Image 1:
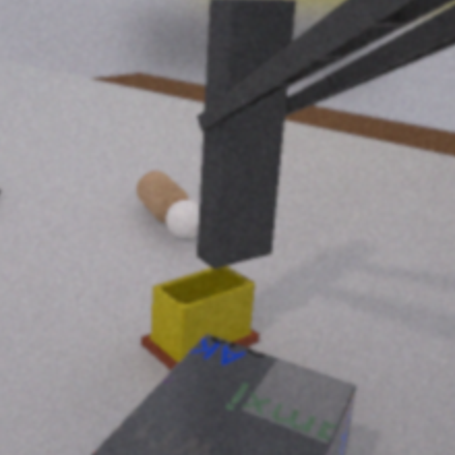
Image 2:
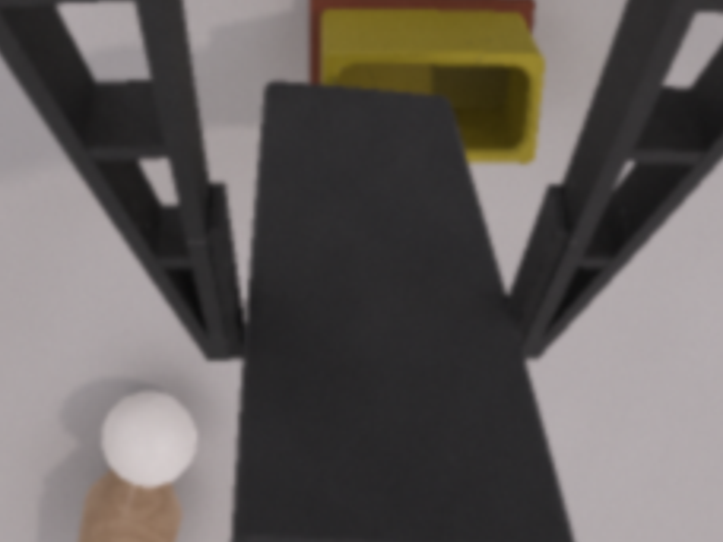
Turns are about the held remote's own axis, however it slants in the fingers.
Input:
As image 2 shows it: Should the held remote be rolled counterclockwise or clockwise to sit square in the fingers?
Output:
counterclockwise
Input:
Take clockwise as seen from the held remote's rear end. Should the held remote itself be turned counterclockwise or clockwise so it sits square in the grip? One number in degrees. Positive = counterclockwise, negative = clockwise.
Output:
5.5
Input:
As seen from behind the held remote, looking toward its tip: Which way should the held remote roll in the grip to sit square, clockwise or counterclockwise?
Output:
counterclockwise
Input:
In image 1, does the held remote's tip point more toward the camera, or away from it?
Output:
away
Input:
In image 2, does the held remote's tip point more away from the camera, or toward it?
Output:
away
